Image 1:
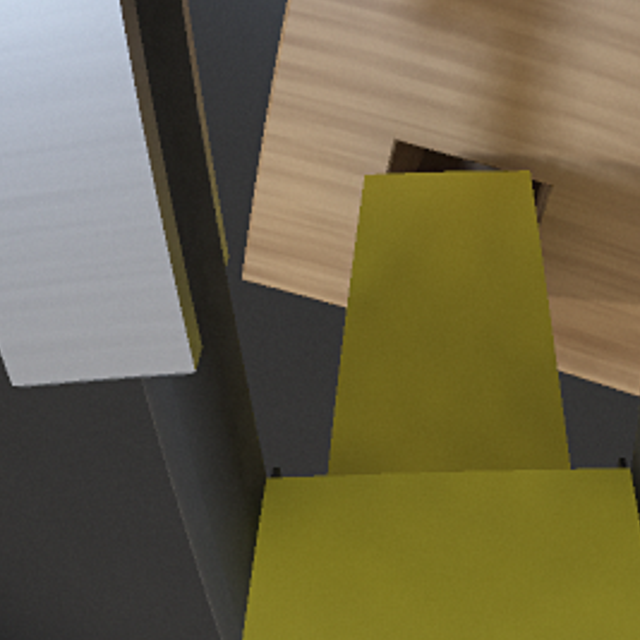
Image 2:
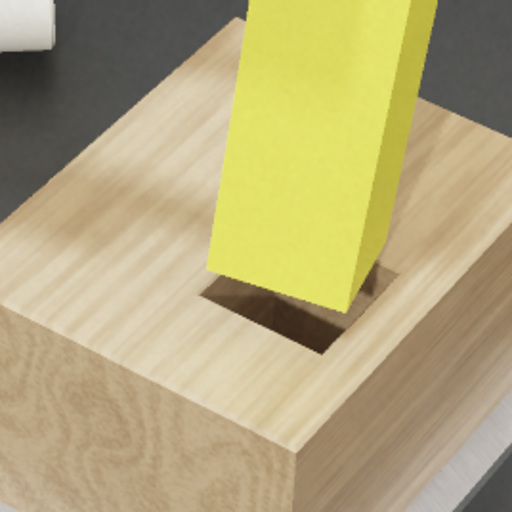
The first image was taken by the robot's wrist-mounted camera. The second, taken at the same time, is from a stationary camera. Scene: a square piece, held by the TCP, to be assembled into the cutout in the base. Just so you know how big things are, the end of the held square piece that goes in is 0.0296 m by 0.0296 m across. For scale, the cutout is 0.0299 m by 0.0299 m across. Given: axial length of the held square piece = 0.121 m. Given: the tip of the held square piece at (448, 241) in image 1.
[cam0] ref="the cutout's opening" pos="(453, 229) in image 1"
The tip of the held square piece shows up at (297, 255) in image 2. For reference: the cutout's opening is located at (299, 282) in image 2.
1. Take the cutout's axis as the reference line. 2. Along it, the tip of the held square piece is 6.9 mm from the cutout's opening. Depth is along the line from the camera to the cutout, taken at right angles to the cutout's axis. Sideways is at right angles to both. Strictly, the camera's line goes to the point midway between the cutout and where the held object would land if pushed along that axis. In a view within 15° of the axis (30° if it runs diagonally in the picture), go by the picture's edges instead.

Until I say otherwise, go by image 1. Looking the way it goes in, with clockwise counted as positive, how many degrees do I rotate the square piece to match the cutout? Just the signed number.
+15
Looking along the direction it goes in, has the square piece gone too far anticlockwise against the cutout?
Yes
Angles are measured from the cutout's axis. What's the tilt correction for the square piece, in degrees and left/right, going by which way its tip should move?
11° right
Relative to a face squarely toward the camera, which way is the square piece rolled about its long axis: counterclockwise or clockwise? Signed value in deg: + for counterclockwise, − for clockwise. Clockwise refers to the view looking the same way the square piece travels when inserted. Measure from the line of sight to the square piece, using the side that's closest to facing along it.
1
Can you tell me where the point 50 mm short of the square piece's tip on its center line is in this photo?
(450, 411)
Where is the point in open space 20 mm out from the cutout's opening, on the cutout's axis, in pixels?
(434, 279)
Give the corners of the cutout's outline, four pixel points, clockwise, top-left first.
(396, 141), (550, 186), (507, 312), (365, 271)
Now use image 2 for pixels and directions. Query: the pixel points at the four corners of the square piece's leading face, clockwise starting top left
(251, 200), (385, 241), (345, 312), (206, 269)
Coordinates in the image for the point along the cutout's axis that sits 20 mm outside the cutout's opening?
(305, 207)
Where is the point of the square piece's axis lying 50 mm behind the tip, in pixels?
(339, 34)
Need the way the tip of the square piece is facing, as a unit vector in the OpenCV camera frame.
[-0.15, 0.73, 0.67]
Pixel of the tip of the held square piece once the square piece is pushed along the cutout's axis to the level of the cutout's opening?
(295, 280)
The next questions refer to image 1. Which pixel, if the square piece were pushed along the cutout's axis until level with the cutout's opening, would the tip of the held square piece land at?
(455, 224)
